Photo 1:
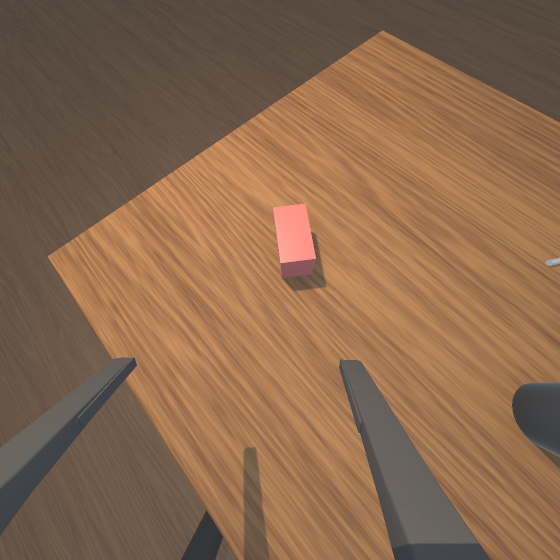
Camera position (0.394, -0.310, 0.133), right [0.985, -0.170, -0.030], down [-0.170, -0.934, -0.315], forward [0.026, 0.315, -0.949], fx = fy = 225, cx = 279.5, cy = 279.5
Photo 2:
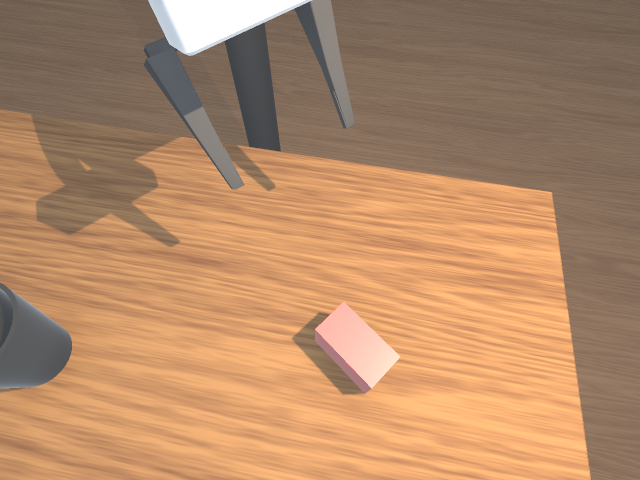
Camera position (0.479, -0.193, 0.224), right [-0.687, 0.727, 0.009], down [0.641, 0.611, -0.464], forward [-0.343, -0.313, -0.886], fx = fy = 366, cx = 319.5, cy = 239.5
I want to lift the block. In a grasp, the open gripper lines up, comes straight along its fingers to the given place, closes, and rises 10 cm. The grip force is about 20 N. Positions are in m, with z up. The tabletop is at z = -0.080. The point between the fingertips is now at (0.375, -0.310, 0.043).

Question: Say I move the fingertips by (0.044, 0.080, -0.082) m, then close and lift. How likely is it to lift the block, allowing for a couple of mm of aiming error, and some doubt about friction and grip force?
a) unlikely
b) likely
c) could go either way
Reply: c
